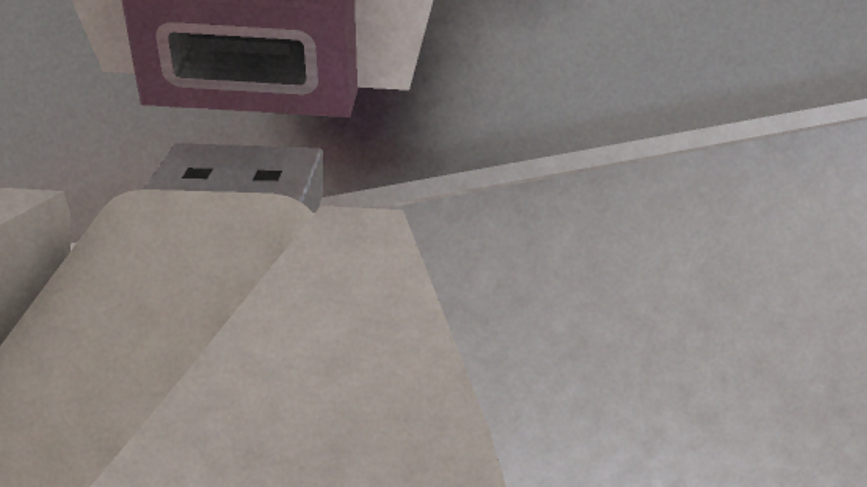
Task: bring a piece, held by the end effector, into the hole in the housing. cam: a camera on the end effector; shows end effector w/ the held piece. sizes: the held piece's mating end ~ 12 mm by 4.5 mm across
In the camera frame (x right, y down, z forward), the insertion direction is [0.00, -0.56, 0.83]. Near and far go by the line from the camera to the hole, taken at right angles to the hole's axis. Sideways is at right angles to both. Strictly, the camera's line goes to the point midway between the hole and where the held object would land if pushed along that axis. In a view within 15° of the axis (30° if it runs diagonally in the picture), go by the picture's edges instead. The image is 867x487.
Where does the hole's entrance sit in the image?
(238, 58)
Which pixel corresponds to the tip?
(249, 169)
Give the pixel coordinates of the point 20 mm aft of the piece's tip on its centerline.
(182, 301)
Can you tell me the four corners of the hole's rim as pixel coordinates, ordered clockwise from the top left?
(167, 31), (303, 40), (307, 85), (174, 77)
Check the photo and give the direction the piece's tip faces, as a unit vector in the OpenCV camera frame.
[-0.06, -0.34, 0.94]
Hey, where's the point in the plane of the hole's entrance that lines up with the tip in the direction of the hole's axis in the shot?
(293, 55)
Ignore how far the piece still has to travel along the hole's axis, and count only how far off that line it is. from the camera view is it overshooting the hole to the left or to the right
to the right
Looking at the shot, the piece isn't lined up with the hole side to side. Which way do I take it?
Left
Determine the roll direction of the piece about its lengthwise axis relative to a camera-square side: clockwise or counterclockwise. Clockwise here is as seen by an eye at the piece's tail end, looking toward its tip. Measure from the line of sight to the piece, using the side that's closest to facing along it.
counterclockwise
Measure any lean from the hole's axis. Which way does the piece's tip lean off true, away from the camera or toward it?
Away
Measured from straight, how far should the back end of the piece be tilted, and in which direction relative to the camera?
14°, away from the camera
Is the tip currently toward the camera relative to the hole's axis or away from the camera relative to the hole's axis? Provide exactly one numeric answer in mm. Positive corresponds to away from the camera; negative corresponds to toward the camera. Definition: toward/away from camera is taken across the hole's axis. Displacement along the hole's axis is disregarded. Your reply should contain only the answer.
-2.8
